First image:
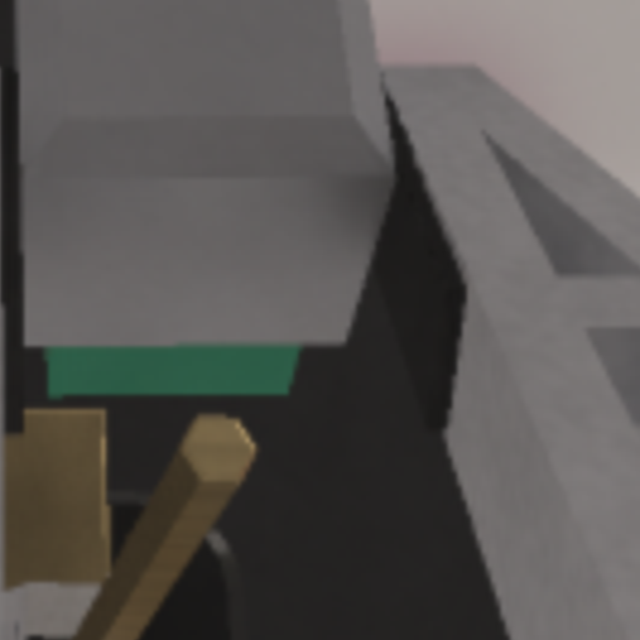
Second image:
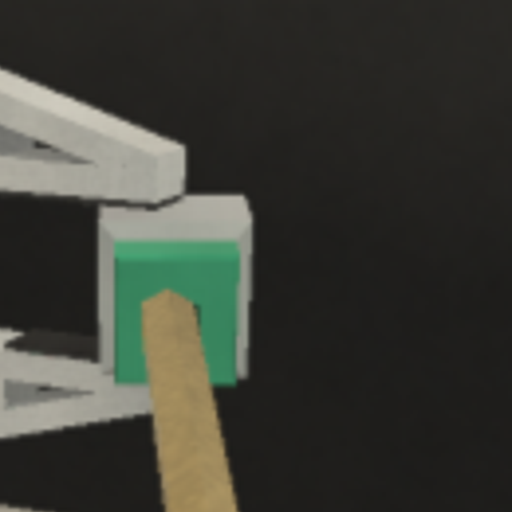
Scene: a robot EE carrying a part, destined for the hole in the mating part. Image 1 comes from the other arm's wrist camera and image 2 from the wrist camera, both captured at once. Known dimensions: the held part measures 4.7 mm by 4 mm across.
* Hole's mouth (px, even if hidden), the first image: [160, 300]
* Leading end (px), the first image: [219, 447]
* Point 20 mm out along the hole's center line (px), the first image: [138, 464]
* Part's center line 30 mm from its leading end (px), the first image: [122, 605]
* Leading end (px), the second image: [166, 315]
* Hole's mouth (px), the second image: [175, 322]
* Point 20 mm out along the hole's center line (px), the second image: [179, 385]
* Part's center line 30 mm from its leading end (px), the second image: [197, 492]
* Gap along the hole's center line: 15.4 mm
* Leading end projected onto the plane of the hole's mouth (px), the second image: [164, 273]
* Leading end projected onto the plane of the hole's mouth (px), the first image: [247, 317]
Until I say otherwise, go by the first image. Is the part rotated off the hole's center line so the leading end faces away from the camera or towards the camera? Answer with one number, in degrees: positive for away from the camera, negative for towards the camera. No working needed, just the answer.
-1
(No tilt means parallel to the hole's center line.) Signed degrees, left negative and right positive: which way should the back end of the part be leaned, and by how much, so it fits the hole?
+8°
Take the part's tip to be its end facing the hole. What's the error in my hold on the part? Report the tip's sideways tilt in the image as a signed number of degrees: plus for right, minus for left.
8°
